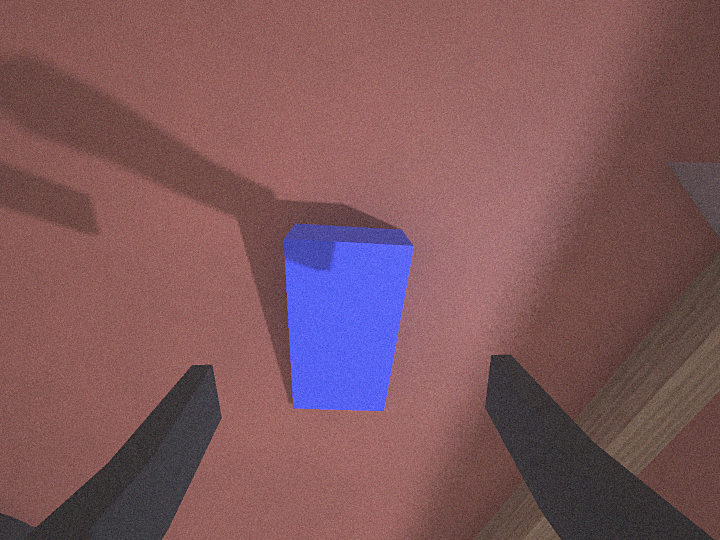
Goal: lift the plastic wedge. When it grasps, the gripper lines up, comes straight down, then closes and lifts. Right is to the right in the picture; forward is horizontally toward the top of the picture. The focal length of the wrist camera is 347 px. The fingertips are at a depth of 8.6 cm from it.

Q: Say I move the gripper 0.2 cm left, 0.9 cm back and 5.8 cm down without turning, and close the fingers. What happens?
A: It's held firmly, and lifts cleanly.
